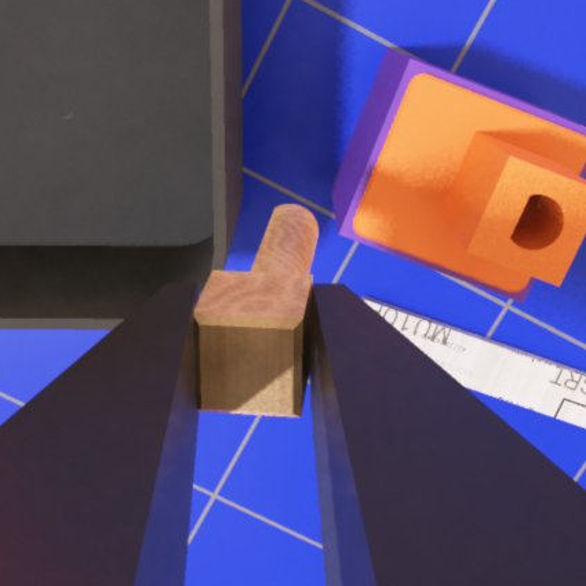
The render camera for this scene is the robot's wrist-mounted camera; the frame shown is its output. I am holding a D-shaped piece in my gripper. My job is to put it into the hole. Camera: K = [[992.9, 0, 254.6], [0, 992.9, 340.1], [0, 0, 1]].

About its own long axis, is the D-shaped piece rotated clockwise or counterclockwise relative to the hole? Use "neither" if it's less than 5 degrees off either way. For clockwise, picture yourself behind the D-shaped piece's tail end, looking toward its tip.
Counterclockwise
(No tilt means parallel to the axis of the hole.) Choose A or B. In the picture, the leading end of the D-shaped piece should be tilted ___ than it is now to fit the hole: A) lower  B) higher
A
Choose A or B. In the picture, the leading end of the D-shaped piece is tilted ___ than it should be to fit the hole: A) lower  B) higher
B
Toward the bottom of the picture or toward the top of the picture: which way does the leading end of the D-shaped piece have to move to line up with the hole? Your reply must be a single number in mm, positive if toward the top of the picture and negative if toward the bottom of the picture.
0.6
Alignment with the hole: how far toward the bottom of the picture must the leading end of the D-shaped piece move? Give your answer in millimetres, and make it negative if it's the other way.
-0.6
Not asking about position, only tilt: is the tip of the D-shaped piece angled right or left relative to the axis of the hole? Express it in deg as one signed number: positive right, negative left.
5.4
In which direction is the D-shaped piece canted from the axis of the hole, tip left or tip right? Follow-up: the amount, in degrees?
5.4 degrees right
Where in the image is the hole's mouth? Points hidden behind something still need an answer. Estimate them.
[535, 222]
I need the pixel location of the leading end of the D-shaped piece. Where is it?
[290, 230]
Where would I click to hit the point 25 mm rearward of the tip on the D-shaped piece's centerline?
[274, 282]
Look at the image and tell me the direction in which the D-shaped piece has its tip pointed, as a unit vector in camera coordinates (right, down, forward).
[0.13, -0.42, 0.90]
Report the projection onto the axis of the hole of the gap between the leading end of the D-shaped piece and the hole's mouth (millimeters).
5.7
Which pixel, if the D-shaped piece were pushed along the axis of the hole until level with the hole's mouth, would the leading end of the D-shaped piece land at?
[290, 223]
